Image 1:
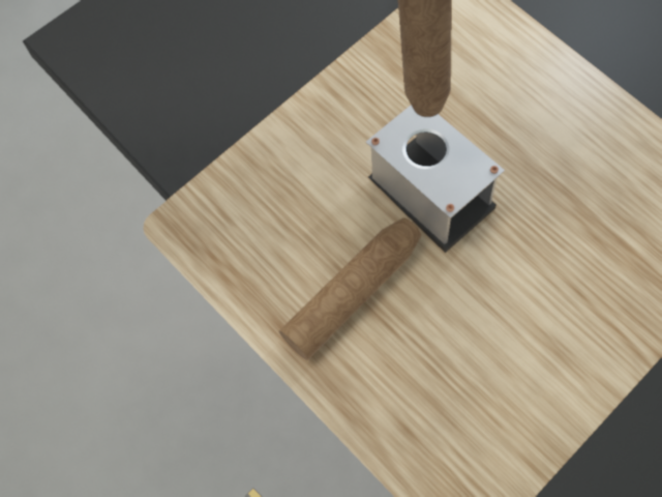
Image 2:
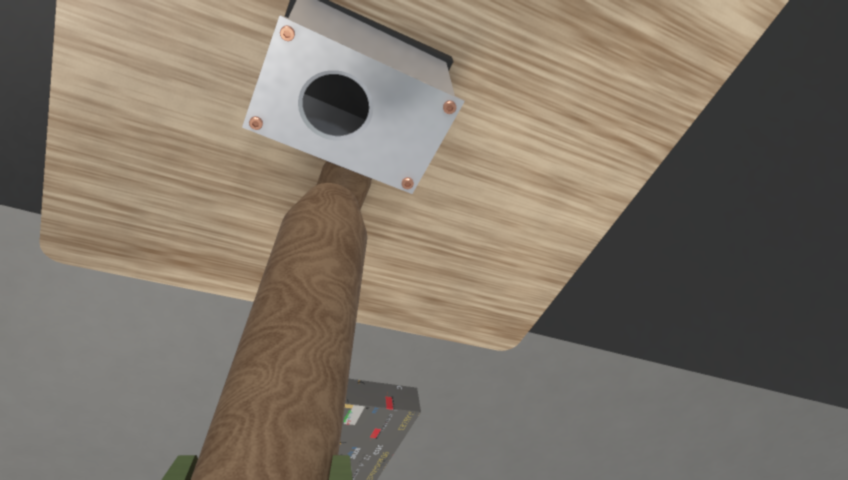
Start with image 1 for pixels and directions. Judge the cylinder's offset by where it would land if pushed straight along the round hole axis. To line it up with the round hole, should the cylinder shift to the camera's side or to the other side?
the other side

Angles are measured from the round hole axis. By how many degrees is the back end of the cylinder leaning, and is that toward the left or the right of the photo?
3°, toward the left.
